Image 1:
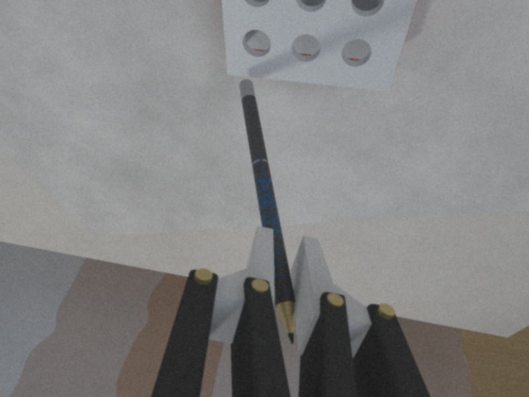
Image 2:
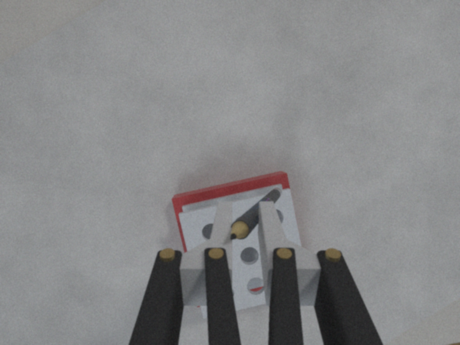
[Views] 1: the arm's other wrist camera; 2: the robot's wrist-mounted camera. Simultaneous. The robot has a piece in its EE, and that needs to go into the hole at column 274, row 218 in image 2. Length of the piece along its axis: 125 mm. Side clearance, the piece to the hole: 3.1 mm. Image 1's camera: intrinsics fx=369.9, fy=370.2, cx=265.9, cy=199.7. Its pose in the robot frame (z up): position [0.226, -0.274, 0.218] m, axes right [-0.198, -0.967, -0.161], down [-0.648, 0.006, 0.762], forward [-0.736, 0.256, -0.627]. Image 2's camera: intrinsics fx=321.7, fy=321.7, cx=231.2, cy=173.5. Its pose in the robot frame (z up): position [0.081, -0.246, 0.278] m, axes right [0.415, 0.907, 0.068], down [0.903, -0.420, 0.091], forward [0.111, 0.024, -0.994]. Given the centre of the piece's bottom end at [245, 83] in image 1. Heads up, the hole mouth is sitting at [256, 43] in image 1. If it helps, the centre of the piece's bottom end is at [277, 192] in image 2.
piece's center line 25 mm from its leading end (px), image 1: [252, 118]
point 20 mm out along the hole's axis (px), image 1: [248, 66]
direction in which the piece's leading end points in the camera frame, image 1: [-0.15, -0.82, 0.55]
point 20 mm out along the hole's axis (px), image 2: [280, 225]
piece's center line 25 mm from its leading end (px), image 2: [272, 197]
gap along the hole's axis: 4.9 mm
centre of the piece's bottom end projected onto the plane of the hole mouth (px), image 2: [275, 191]
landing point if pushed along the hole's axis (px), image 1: [247, 78]
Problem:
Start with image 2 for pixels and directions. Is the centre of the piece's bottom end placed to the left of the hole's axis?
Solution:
no
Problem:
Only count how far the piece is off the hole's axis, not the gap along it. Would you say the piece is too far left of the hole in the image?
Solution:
No
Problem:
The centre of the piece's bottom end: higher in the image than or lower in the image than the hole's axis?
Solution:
higher
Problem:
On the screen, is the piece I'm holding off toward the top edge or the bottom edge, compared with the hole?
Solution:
top
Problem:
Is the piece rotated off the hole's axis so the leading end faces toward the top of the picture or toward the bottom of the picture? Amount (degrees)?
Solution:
1.5 deg down
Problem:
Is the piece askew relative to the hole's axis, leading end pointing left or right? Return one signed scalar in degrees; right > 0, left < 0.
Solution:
18.6
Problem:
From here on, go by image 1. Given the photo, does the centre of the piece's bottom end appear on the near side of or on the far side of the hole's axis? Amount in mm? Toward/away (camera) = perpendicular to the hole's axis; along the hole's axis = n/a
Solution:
19.2 mm to the far side
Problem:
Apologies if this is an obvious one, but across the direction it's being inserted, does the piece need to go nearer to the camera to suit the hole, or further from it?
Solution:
nearer
